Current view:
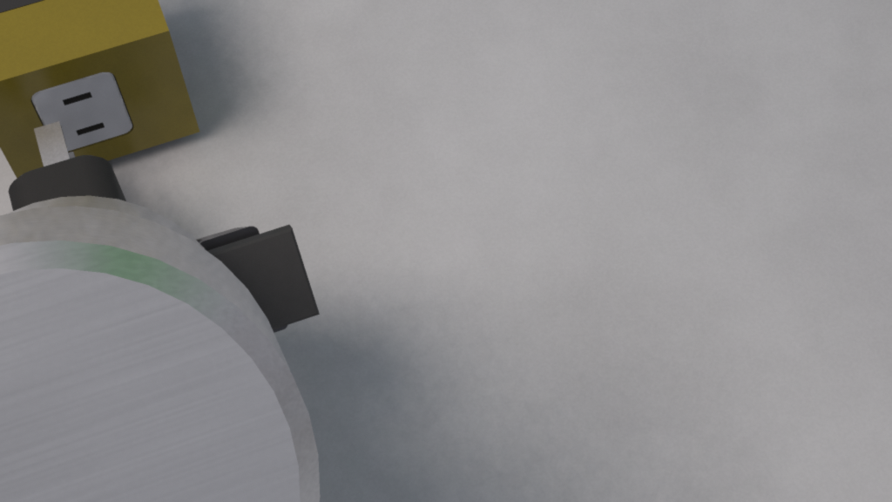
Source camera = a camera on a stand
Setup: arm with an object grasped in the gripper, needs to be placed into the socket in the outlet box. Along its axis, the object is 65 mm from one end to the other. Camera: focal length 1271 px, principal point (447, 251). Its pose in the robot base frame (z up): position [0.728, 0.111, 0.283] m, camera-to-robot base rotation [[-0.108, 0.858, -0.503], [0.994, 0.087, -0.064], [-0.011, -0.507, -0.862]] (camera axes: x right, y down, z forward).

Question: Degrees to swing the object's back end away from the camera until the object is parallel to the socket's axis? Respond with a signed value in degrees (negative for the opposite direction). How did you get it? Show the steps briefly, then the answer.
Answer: Tip at (54, 140)
10 mm back along its center line: (62, 171)
If it were straight, that would be at (63, 171)
The difference has a component of 0.2 px nearer to the camera
At about 2.5 px/mm, that's 0.2 / 2.5 = 0.1 mm
Its back end leans asin(0.1 / 10) = 1° that way, so its tip points further from the camera
Final answer: 1
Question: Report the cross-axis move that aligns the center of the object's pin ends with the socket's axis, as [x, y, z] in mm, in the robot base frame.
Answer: [-4.1, 7.9, 1.0]
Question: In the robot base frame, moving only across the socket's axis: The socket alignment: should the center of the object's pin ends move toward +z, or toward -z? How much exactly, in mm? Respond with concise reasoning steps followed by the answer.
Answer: Move to the right ≈ 8.7 mm, along [-0.46, 0.88, -0.09]
Move further from the camera ≈ -1.8 mm, along [0.04, -0.08, -1.00]
z: 8.7 × -0.09 + -1.8 × -1.0 = 1.0 mm
Final answer: 1.0 mm +z
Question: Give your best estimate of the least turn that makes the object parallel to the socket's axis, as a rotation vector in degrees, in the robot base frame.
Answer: [0, 1, 1]
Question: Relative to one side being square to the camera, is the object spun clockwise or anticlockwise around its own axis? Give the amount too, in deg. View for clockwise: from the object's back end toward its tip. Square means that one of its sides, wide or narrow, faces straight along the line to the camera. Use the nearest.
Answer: 6° anticlockwise
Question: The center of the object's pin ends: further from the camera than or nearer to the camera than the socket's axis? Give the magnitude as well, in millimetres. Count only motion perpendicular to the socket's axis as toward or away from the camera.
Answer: 1.8 mm further
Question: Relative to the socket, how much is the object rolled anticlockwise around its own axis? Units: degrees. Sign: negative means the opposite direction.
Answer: 0
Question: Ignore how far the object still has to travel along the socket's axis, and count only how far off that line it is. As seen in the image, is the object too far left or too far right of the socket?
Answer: Too far left
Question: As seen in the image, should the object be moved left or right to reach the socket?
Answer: Right
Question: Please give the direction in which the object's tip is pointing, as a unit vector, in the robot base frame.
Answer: [-0.89, -0.45, -0.01]
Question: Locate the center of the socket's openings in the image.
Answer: (84, 114)
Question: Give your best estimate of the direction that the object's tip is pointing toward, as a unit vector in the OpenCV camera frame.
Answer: [-0.35, -0.80, 0.49]
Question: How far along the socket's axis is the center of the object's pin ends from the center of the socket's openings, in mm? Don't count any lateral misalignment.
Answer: 4.6 mm
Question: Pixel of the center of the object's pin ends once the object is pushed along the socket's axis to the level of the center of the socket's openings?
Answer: (50, 127)
